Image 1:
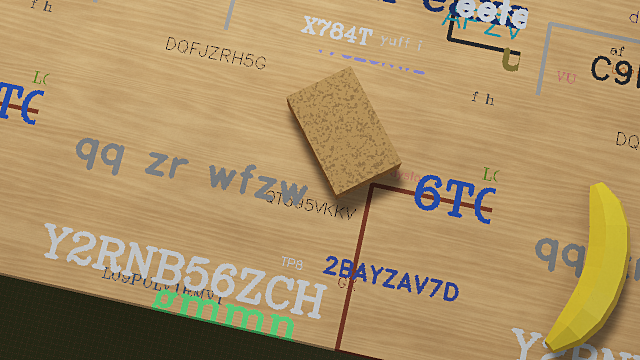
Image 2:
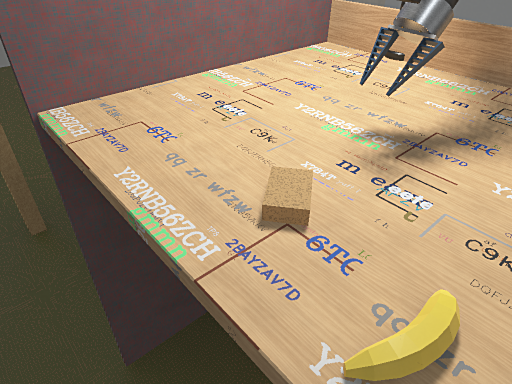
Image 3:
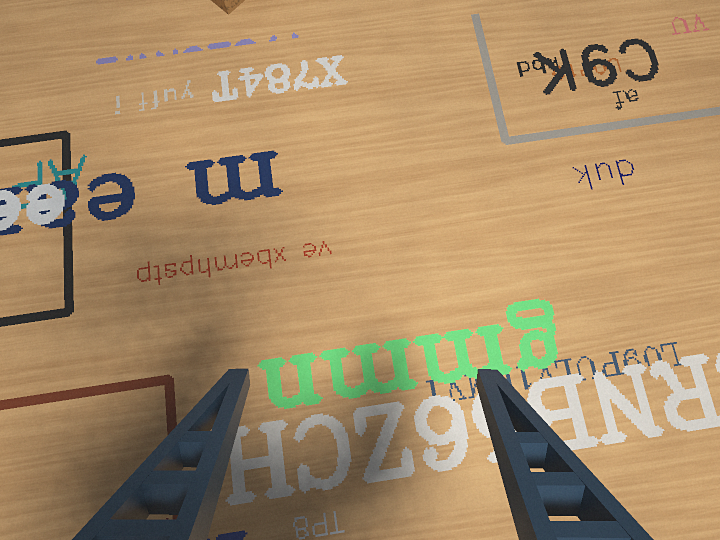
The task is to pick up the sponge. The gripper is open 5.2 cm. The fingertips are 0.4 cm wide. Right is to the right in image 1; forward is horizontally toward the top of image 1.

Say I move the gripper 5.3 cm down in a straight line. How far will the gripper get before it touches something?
All the way
